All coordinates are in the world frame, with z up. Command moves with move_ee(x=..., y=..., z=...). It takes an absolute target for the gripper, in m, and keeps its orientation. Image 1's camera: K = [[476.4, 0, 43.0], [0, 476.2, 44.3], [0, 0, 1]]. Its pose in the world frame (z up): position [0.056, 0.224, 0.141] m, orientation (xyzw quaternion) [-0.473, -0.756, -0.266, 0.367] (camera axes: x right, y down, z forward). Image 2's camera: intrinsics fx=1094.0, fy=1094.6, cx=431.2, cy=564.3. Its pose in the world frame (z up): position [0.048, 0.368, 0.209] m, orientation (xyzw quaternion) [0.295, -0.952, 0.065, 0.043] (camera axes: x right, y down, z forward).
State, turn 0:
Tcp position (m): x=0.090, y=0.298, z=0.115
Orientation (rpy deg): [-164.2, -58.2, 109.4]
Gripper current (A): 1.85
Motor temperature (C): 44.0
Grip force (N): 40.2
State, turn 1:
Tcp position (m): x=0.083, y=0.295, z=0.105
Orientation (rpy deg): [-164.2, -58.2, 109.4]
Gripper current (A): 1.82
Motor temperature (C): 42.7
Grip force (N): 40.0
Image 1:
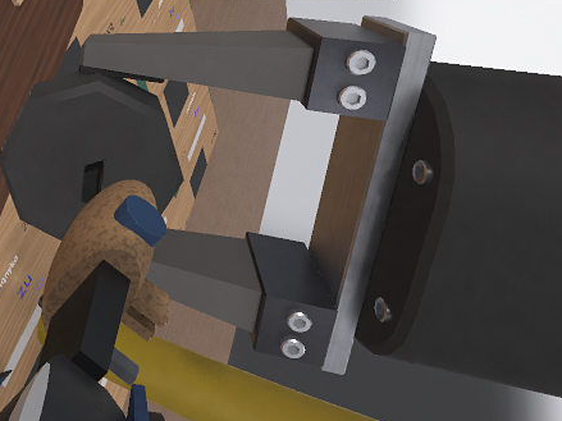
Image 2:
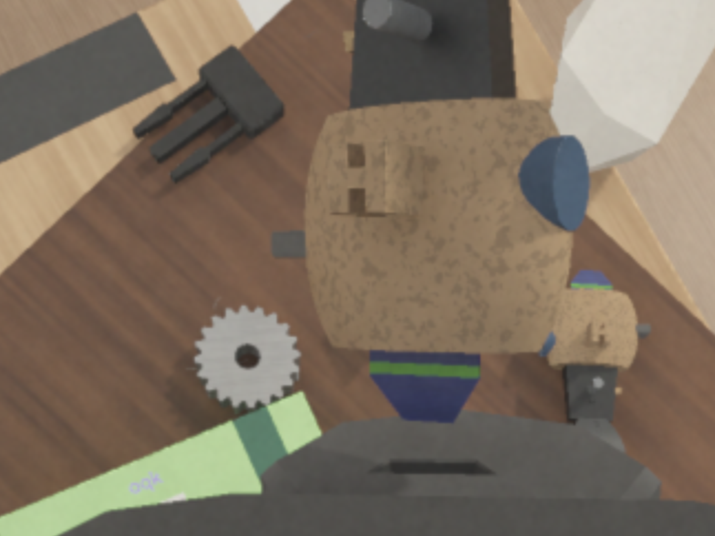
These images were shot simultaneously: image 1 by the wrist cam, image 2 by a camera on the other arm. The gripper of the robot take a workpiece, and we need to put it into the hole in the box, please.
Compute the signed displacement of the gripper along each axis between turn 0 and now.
x=-0.007, y=-0.003, z=-0.010

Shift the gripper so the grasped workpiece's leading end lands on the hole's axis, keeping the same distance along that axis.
move_ee(x=0.084, y=0.292, z=0.101)
